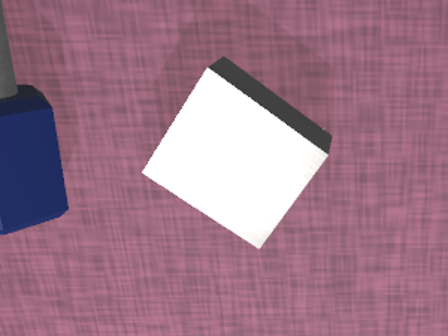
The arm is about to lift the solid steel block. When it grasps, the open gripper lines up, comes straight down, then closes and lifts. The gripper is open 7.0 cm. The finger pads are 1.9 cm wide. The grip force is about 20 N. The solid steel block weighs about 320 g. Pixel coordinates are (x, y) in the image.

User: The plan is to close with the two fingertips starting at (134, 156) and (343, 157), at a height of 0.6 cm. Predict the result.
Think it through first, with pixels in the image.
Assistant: Way in: clear.
The fingers overlap it by 1.8 cm from their tips.
Width at the pads: 5.7 cm
Once gripped, the pads press on it head-on.
Weight: about 320 g
Center of mass: (241, 153), 0.2 cm horizontally from the middle of where it's gripped
The pads can hold that.
Answer: It's held firmly, and lifts cleanly.
